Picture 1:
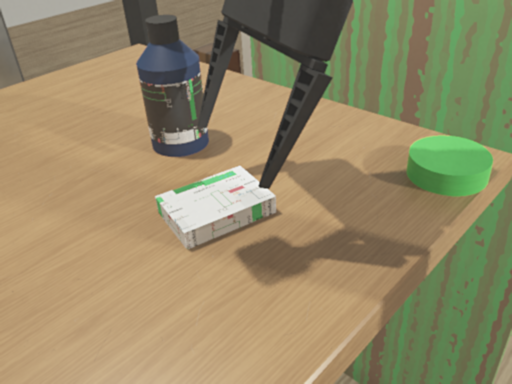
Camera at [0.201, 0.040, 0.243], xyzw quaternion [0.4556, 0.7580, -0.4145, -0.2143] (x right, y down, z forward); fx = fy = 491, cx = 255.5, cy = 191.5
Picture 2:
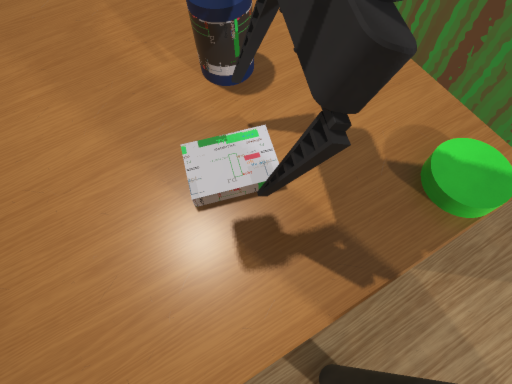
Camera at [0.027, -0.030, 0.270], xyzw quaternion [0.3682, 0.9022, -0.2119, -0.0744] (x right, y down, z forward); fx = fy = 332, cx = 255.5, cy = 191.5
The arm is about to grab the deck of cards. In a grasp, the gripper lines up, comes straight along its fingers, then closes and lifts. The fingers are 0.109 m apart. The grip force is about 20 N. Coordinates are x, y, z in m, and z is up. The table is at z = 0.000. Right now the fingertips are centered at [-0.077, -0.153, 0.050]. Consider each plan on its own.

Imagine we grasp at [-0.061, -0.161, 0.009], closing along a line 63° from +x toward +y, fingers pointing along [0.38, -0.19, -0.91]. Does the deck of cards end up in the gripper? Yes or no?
Yes

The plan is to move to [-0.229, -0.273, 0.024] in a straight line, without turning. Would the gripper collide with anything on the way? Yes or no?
Yes

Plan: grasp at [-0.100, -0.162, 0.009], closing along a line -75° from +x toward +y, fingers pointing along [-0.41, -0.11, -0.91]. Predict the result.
It slips out as the fingers close.

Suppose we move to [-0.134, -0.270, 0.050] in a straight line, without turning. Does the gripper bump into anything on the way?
Yes

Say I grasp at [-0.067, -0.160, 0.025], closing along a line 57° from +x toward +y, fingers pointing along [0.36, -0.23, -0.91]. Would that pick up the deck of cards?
No

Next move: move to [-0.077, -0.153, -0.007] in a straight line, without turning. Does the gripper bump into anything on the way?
Yes
